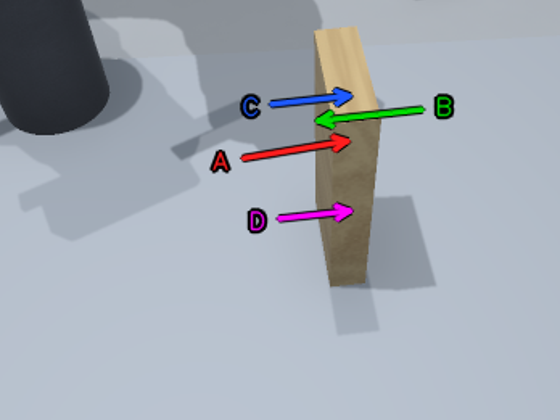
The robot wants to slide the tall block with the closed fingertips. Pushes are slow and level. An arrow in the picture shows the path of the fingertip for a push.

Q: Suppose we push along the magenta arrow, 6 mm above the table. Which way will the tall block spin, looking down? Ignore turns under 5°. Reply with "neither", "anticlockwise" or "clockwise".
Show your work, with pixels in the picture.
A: The push goes from (279, 218) to (349, 211).
In the picture, it goes mostly right.
The center of mass is at (342, 168). Projected to the push's height, it's at (339, 233).
The push's line passes above the center of mass.
Pushing right, above the center of mass, turns it clockwise.
Answer: clockwise
